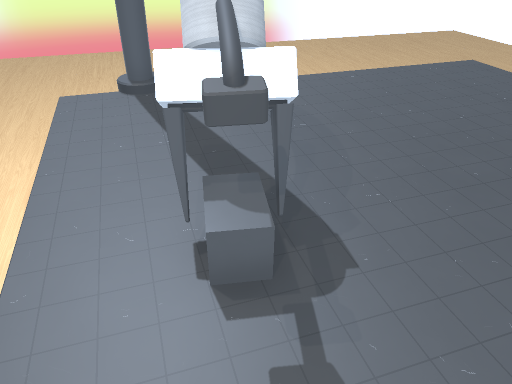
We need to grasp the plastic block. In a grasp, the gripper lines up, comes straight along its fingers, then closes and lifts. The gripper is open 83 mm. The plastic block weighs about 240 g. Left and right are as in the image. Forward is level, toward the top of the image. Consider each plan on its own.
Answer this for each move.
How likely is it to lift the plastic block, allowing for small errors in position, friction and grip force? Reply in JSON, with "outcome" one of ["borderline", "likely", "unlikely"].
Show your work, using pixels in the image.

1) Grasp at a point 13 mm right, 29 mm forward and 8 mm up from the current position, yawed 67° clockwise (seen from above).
Open fingertips: (230, 175) and (271, 215)
Their height above the table: 37 mm
Way in: clear.
The fingers overlap it by 23 mm from their tips.
They meet a corner or a slope.
That's too steep for friction to hold.
Answer: {"outcome": "unlikely"}

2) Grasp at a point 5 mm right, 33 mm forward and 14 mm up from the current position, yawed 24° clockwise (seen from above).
Open fingertips: (201, 180) and (281, 194)
Their height above the table: 42 mm
Way in: clear.
The fingers overlap it by 17 mm from their tips.
They meet a corner or a slope.
That's too steep for friction to hold.
Answer: {"outcome": "unlikely"}

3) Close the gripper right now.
Open fingertips: (189, 221) and (278, 215)
Their height above the table: 28 mm
Way in: clear.
The fingers overlap it by 38 mm from their tips.
Width at the pads: 54 mm
Once gripped, the pads press on it head-on.
Weight: about 240 g
Center of mass: (235, 225)
The pads can hold that.
Answer: {"outcome": "likely"}

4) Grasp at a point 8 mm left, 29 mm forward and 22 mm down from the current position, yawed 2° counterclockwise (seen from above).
Open fingertips: (187, 222) and (268, 214)
Their height above the table: 7 mm
Way in: clear.
The fingers overlap it by 17 mm from their tips.
Width at the pads: 53 mm
Once gripped, the pads press on it head-on.
Weight: about 240 g
Center of mass: (235, 225)
The pads can hold that.
Answer: {"outcome": "likely"}

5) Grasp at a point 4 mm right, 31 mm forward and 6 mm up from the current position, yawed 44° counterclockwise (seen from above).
Open fingertips: (209, 214) and (265, 178)
Their height above the table: 34 mm
Way in: a finger hits the plastic block at (203, 191).
Answer: {"outcome": "unlikely"}
